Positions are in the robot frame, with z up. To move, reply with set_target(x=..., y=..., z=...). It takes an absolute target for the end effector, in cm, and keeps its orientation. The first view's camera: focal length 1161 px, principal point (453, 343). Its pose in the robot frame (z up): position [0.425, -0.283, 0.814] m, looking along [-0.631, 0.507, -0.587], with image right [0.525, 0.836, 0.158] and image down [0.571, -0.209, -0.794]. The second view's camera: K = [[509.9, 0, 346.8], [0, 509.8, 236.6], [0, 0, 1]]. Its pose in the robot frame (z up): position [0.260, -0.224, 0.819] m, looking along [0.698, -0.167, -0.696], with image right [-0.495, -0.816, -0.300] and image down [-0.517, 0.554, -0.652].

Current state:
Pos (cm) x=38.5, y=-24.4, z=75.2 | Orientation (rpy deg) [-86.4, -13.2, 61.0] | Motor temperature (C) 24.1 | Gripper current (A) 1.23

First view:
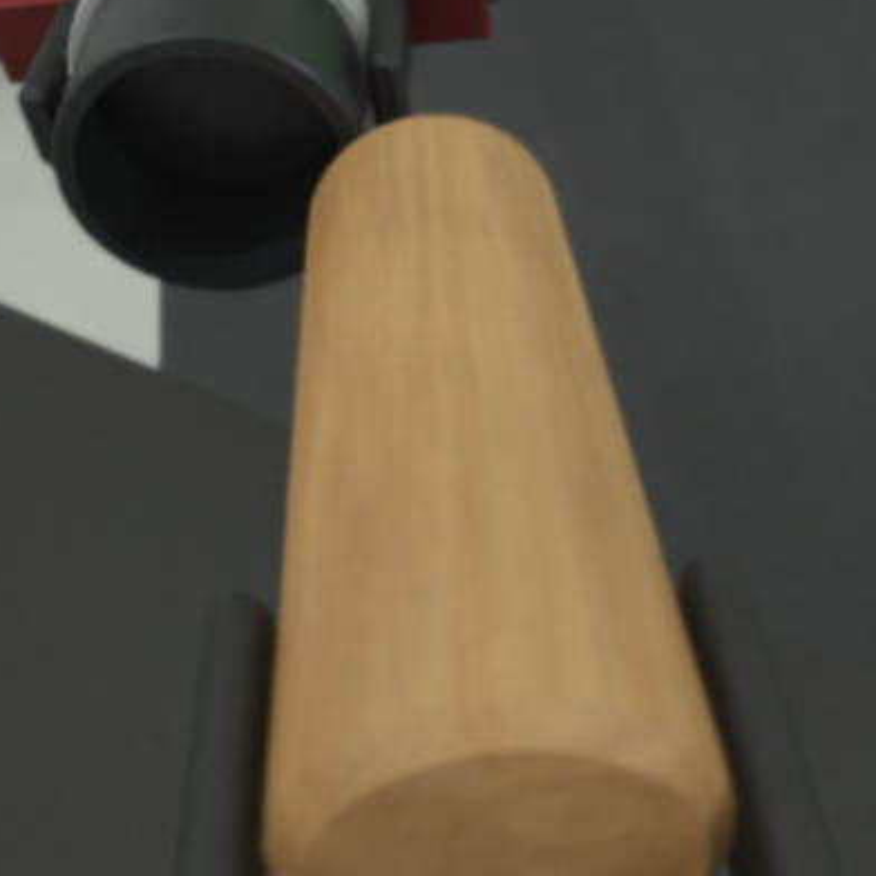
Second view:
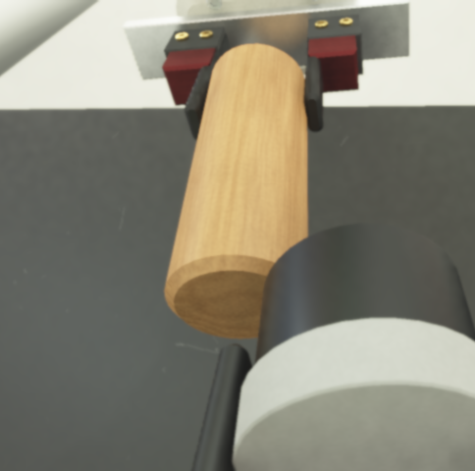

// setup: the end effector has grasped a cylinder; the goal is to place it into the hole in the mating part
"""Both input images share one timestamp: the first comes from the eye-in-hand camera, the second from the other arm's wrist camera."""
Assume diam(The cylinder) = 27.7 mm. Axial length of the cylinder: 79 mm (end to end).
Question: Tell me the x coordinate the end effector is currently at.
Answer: 38.5 cm
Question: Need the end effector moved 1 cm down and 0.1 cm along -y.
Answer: set_target(x=38.5, y=-24.5, z=74.2)
